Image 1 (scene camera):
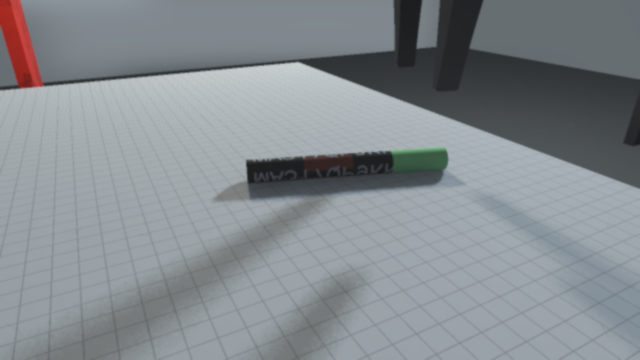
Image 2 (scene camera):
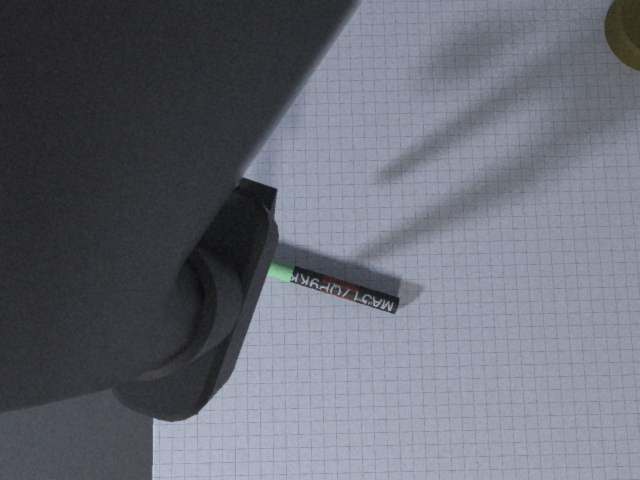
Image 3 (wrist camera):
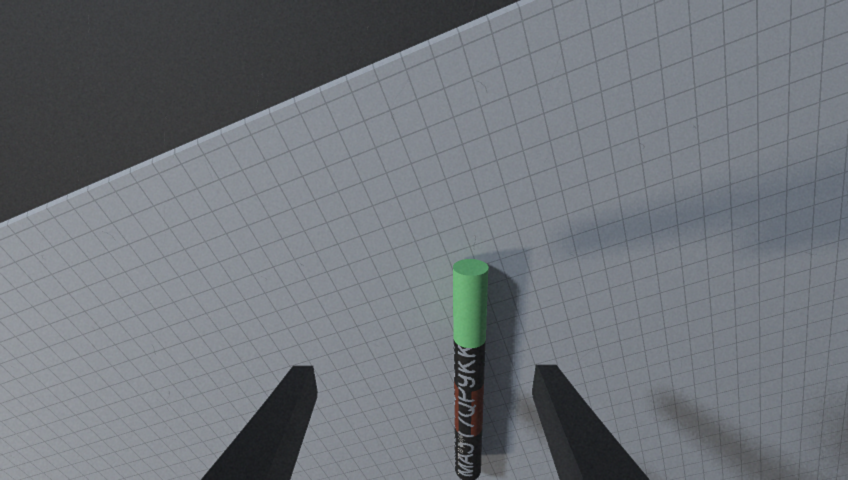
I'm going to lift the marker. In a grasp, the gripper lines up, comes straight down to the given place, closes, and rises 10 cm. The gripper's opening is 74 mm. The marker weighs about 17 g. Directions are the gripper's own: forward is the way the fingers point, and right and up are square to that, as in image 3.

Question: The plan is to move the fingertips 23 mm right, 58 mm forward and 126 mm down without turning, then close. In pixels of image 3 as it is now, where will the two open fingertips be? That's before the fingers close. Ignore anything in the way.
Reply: [404, 462] and [523, 462]

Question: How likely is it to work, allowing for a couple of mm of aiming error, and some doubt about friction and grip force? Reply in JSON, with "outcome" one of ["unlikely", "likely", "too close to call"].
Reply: {"outcome": "likely"}

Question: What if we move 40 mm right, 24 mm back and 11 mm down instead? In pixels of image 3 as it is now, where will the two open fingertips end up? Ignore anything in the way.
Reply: [433, 466] and [688, 465]

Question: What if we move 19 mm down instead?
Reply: [322, 419] and [527, 418]
